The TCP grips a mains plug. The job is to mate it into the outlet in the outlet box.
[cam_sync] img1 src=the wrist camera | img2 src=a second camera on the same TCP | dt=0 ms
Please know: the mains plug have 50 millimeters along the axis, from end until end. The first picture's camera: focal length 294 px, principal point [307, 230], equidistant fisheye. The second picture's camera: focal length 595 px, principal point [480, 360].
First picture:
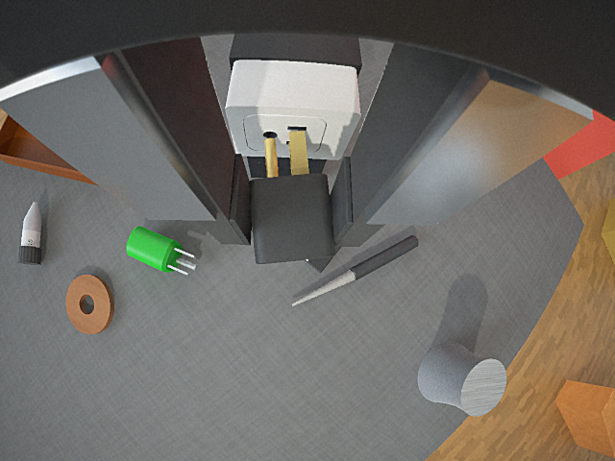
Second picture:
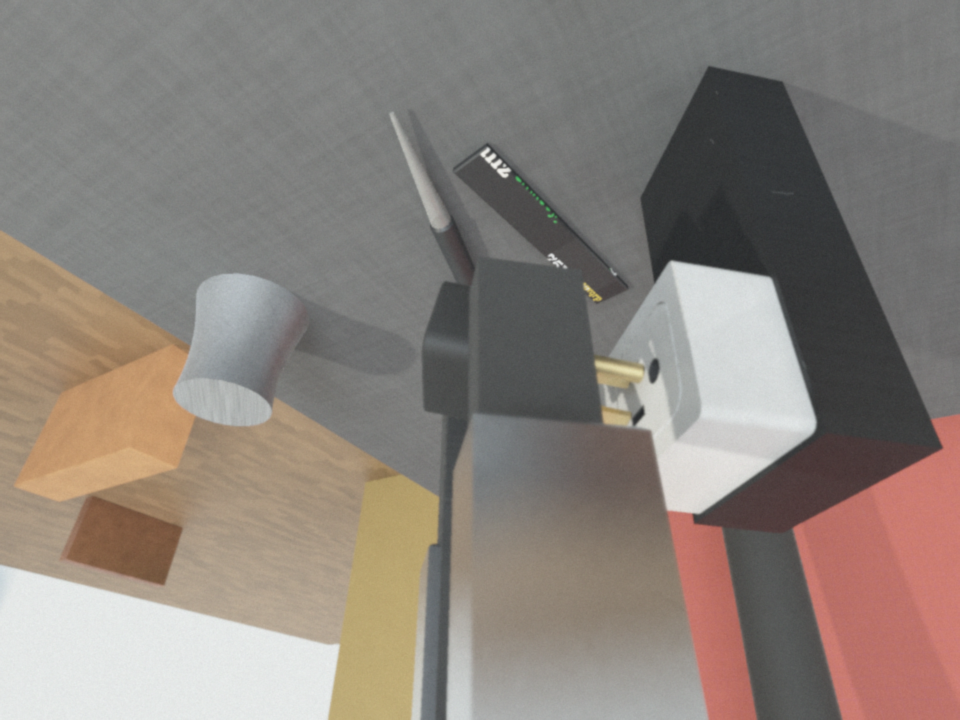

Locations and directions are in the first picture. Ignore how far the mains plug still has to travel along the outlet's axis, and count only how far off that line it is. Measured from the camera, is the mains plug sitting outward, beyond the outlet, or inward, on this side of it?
Inward
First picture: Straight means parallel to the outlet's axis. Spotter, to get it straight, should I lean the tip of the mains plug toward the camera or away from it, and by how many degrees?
Away from the camera, 9°
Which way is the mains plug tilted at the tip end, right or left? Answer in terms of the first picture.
Left
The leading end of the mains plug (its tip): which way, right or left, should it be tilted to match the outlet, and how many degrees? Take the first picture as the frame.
Right, 7°
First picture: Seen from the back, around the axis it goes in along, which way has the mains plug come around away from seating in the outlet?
Counterclockwise
